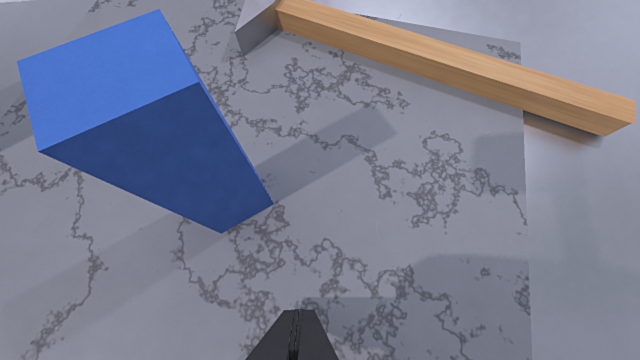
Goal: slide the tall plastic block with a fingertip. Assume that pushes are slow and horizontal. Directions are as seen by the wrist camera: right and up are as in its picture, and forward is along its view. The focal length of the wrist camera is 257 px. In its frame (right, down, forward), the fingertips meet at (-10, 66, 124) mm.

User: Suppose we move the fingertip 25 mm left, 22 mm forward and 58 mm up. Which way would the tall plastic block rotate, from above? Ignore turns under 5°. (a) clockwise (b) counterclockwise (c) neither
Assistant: b

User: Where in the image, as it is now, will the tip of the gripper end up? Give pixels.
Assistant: (258, 194)

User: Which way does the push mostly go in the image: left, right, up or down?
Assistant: up

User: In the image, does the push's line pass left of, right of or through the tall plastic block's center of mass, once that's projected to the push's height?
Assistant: Right of it
